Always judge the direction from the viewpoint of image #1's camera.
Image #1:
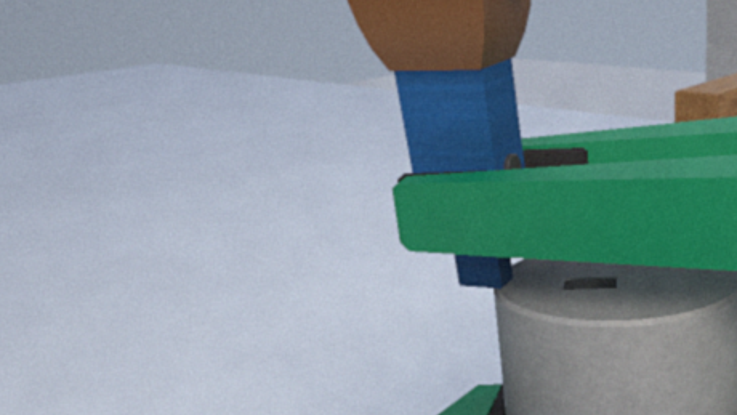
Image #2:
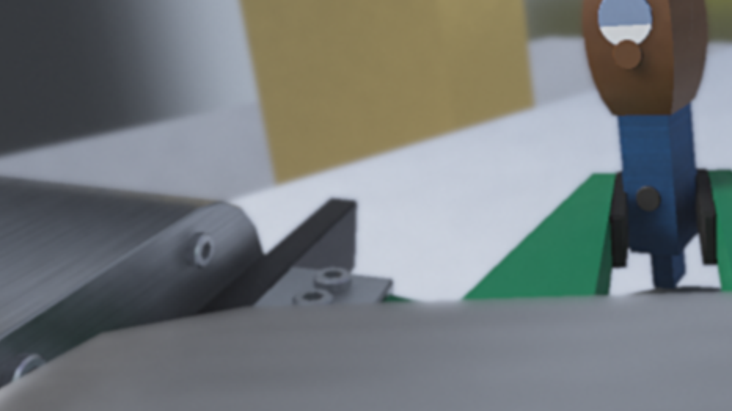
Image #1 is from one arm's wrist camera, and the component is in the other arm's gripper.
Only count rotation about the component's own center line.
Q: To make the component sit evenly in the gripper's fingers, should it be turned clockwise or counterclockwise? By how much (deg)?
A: counterclockwise, 20°
